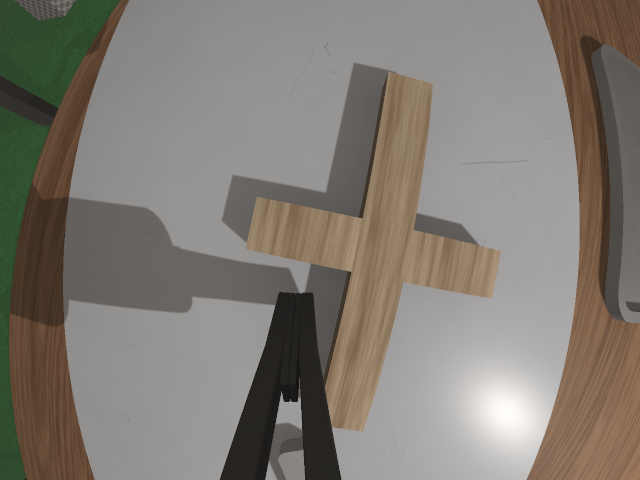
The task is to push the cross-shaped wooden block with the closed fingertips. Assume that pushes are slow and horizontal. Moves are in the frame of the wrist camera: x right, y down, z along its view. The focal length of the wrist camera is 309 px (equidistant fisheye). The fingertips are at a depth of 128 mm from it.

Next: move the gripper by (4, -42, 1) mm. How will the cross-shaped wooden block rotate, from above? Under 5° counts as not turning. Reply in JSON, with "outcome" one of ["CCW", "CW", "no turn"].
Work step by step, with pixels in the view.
The push goes from (296, 303) to (306, 204).
In the view, it goes mostly up.
The center of mass is at (379, 250).
The push's line passes left of the center of mass.
Pushing up, left of the center of mass, turns it clockwise.
Answer: {"outcome": "CW"}

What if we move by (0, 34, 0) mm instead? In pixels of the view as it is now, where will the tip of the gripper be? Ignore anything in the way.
(297, 377)

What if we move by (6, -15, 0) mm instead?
(311, 267)

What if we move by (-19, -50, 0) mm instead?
(251, 186)

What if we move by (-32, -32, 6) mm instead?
(227, 229)

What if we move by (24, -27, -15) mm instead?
(357, 239)

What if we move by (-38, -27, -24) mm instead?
(187, 240)
